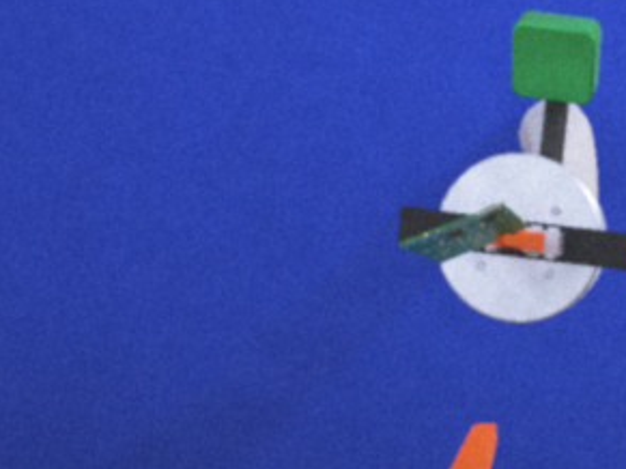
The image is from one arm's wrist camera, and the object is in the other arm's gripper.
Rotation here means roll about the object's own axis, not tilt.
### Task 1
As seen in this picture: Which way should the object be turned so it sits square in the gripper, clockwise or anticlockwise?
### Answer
Clockwise
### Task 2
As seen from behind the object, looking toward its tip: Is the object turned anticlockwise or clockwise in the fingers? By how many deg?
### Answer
Clockwise, 29°
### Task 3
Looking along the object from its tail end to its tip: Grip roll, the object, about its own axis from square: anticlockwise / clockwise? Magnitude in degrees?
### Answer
Clockwise, 29°
